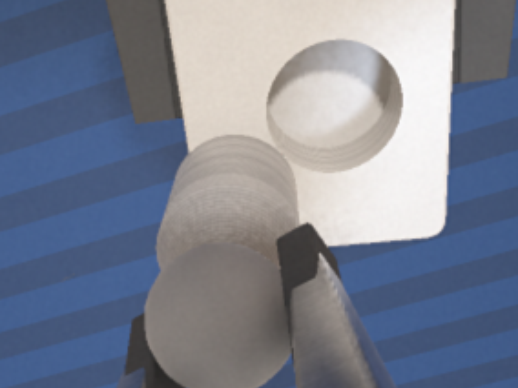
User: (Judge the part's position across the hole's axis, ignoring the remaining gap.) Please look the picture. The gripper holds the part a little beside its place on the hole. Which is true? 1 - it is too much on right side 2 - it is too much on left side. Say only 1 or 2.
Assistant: 2
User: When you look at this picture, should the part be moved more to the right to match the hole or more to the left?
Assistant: right
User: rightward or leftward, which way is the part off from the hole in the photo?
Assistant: leftward
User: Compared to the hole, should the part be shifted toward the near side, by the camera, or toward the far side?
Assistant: Toward the near side, 15 mm.
